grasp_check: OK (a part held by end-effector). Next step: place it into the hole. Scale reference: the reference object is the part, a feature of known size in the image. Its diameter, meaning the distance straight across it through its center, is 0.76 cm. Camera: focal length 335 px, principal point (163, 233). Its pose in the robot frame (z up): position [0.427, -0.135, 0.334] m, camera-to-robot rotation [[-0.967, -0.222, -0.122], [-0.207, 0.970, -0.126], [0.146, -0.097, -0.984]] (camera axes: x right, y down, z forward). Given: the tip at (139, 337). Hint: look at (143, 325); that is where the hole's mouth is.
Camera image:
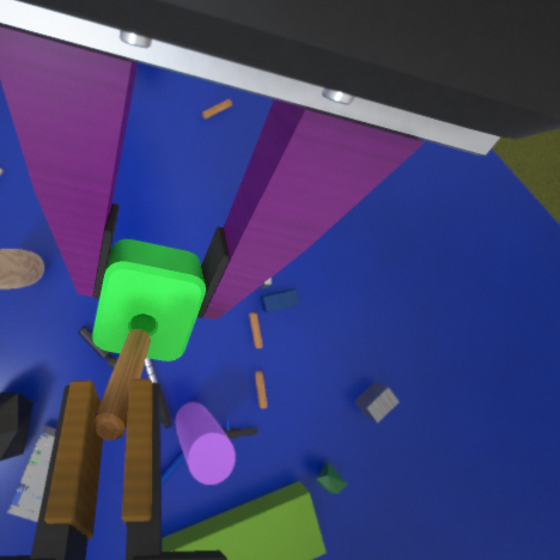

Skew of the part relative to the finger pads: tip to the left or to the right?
right

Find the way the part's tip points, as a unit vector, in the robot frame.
[-0.18, -0.45, -0.88]

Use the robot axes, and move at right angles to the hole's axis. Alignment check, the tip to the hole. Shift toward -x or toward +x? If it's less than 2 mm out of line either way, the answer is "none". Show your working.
Move to the right ≈ 0.9 mm, along [-0.98, -0.15, 0.09]
Move further from the camera ≈ -3.9 mm, along [-0.17, 0.83, -0.53]
x: 0.9 × -0.98 + -3.9 × -0.17 = -0.2 mm
Answer: none

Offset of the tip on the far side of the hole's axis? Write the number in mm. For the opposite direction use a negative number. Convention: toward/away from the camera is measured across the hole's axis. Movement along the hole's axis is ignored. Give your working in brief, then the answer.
Tip at (139, 337), hole at (143, 325)
Gap along the axis ≈ 1.0 mm
Pushed straight in, it lands at (139, 335)
Its miss has a component of 9.6 px further from the camera
Scale that way ≈ 2.43 px/mm
Offset = 9.6 / 2.43 = 4.0 mm
Answer: 4.0

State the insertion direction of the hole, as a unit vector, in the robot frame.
[0.00, -0.53, -0.85]

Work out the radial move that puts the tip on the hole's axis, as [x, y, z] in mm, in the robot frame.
[-0.2, -3.4, 2.2]

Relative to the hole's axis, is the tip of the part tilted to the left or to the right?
right

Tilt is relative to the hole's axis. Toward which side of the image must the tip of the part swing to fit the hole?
Left

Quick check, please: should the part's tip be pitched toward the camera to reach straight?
Yes
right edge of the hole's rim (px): (156, 326)
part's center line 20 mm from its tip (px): (123, 383)
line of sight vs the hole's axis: 41 degrees
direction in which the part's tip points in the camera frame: [0.14, -0.31, 0.94]
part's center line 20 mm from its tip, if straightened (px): (135, 391)
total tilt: 12 degrees
